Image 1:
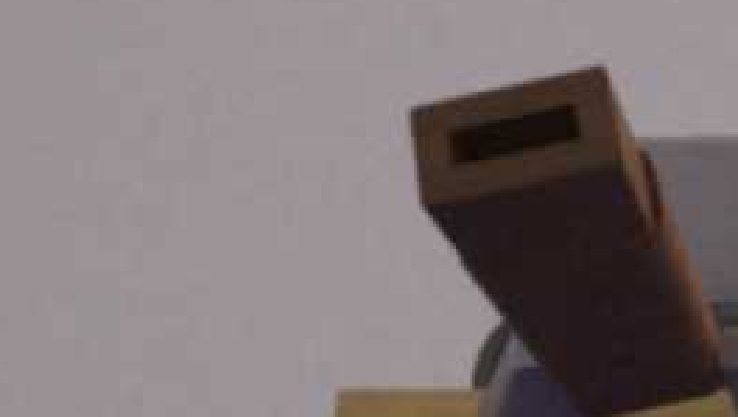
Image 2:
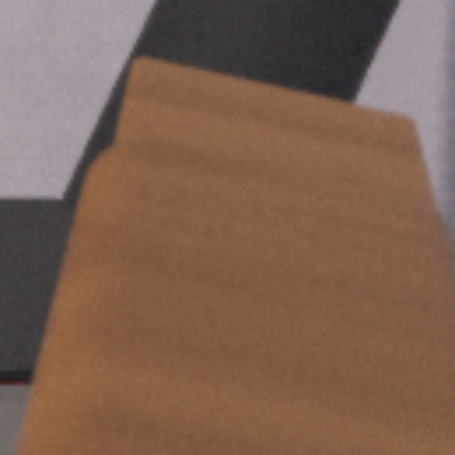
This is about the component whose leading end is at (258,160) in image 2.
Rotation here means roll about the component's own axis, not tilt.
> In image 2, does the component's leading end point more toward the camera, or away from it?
away

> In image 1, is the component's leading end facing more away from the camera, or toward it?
toward

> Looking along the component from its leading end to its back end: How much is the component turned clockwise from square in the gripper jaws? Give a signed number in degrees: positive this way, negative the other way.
-13
